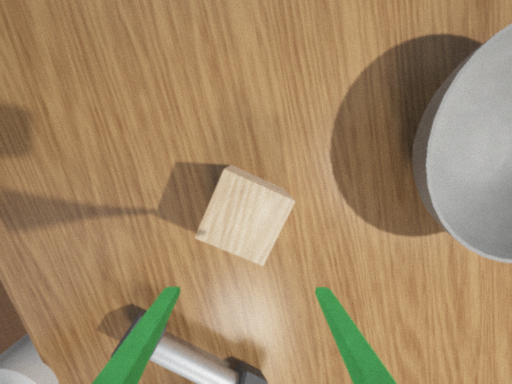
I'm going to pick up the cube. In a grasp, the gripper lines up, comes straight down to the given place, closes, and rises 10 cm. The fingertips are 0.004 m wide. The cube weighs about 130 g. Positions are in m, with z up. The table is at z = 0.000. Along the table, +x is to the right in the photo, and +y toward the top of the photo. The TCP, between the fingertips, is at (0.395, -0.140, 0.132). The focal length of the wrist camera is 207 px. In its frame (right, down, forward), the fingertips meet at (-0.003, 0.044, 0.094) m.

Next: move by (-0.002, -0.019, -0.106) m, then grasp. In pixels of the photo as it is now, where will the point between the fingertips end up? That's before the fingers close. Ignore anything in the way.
(248, 237)

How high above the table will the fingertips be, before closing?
0.026 m

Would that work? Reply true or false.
false
